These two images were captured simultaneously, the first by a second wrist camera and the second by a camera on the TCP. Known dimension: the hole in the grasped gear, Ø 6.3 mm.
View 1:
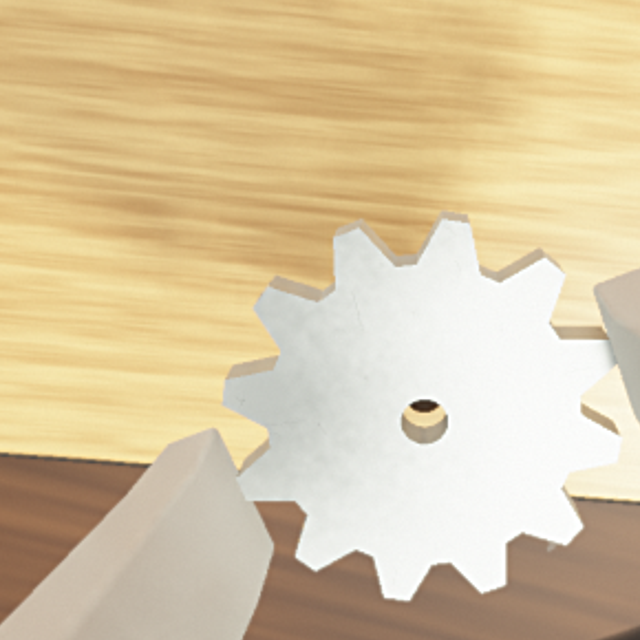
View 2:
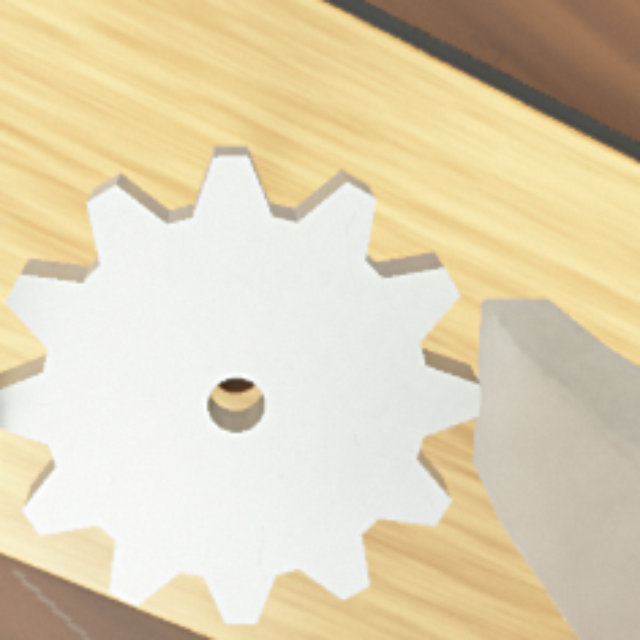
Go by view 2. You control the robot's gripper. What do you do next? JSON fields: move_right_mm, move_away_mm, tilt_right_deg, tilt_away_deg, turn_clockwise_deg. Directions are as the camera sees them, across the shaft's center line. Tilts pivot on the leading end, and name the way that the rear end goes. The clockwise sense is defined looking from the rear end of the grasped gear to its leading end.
{"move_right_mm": 0.0, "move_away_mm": 0.1, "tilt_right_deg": 0, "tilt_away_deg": 0, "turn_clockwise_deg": 0}
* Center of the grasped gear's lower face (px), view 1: (424,404)
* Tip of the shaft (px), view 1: (424,395)
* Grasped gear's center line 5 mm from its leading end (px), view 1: (424,416)
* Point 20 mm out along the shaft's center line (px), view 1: (424,442)
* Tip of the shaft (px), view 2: (235,372)
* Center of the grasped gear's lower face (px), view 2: (235,383)
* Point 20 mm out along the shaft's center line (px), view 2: (236,432)
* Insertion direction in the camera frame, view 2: [-0.04, -0.37, 0.93]
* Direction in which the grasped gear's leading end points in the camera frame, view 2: [-0.05, -0.37, 0.93]
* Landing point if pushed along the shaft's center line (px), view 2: (235,371)
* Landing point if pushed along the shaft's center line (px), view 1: (424,395)
